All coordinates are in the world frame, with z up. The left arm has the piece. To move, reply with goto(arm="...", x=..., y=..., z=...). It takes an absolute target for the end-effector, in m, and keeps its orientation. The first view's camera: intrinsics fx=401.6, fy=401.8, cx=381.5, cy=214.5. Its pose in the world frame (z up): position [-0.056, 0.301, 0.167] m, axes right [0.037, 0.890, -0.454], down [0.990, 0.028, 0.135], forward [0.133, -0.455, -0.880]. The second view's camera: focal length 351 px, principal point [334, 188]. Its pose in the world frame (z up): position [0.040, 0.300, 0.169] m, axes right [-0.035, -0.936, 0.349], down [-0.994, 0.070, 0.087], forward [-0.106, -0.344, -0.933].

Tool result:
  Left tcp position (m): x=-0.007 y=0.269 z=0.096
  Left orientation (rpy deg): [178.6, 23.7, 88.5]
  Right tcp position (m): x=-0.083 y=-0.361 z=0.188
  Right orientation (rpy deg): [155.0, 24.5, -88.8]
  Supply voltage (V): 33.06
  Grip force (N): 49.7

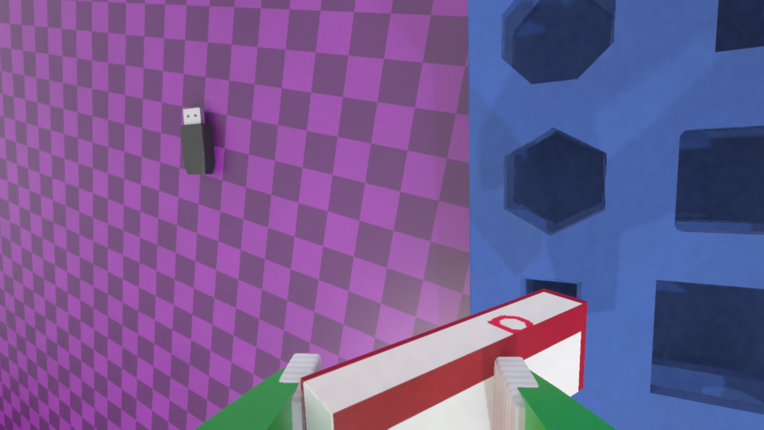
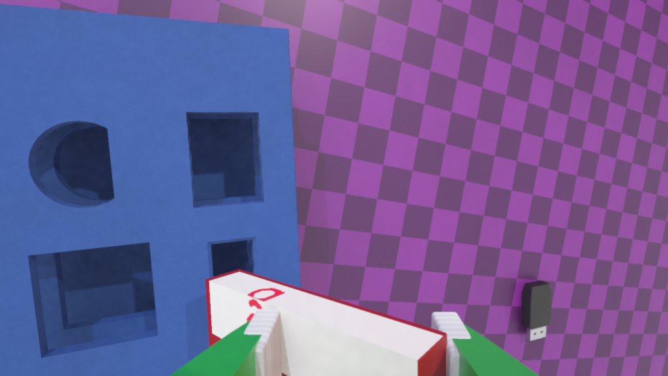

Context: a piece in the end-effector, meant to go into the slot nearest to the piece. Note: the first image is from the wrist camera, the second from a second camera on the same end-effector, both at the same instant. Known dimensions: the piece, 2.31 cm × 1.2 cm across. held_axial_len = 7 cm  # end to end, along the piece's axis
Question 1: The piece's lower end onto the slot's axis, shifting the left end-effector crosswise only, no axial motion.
goto(arm="left", x=-0.003, y=0.264, z=0.096)
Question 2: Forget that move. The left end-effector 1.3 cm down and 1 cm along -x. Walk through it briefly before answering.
Now at x=-0.007 y=0.269 z=0.096
Move by x=-0.010 y=0.000 z=-0.013
x: -0.007 - 0.010 = -0.017
y: 0.269 + 0.000 = 0.269
z: 0.096 - 0.013 = 0.083
So: goto(arm="left", x=-0.017, y=0.269, z=0.083)
